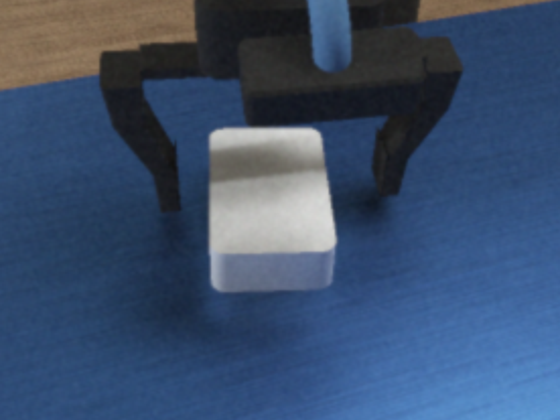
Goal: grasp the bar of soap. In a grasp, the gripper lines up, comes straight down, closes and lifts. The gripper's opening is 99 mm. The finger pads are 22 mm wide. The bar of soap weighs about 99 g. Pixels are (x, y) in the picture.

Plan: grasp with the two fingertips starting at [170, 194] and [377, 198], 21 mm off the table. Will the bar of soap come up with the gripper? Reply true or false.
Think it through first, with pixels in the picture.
Way in: clear.
The fingers overlap it by 4 mm from their tips.
Width at the pads: 57 mm
Once gripped, the pads press on it head-on.
Weight: about 99 g
Center of mass: [268, 205], 2 mm horizontally from the middle of where it's gripped
The pads can hold that.
Answer: true
